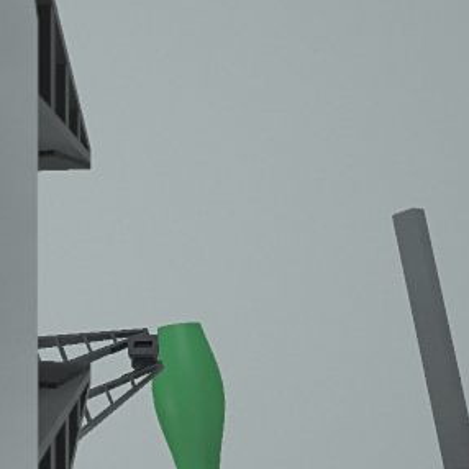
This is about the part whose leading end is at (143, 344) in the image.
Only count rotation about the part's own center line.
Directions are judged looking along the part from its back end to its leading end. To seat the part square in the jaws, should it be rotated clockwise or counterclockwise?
clockwise

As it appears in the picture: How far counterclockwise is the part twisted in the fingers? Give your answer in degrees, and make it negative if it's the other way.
-19

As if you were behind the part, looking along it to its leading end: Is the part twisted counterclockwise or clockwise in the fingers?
counterclockwise
